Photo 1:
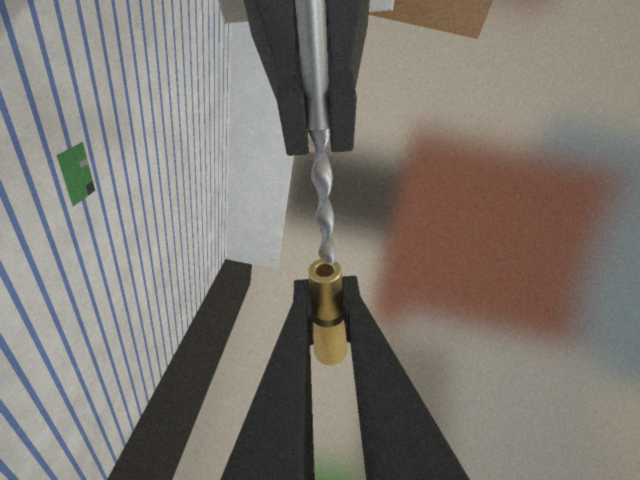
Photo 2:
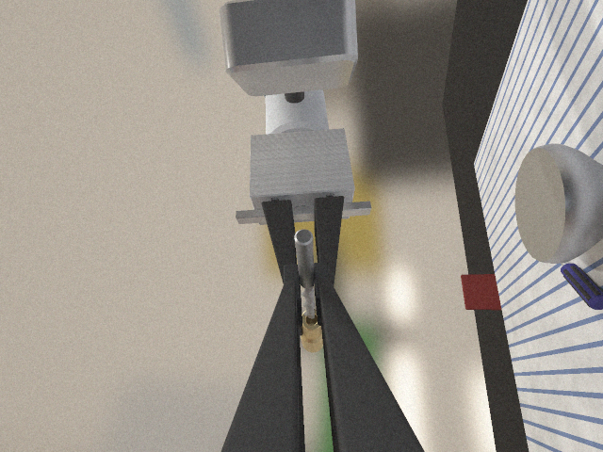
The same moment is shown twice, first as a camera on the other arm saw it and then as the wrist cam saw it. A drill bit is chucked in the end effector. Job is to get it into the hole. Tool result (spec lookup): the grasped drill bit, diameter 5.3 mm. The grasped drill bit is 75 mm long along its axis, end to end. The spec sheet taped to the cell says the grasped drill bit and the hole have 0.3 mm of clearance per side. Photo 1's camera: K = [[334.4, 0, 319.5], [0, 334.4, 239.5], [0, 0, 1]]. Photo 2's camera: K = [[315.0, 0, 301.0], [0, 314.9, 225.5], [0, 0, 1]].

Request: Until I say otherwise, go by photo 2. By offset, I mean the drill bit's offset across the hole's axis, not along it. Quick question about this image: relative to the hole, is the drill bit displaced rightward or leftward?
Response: It's displaced leftward.
